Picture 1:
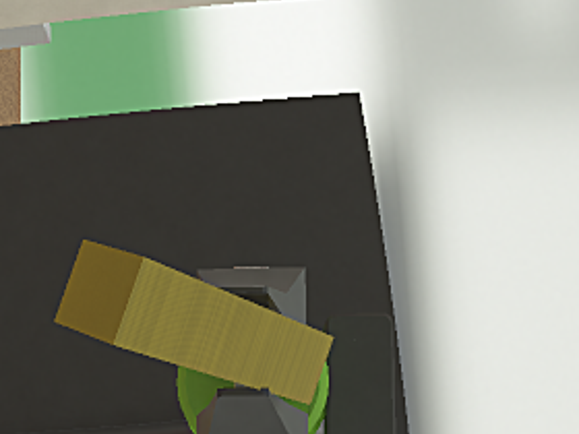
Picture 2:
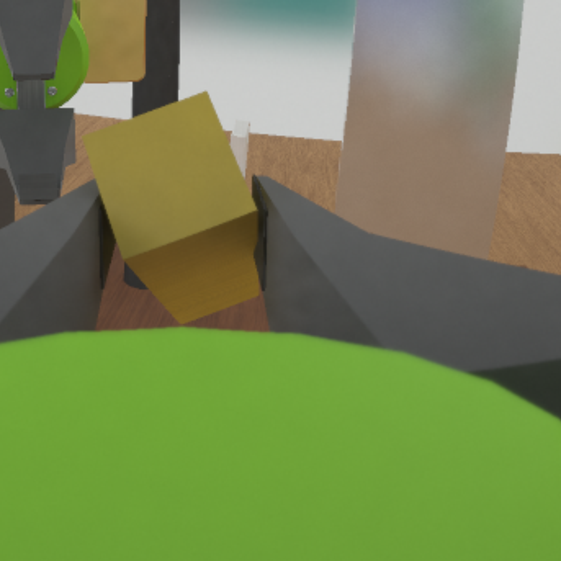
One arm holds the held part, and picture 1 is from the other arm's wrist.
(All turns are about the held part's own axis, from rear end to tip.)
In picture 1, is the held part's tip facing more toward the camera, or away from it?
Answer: Toward
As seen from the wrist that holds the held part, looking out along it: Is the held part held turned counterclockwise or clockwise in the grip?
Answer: Counterclockwise
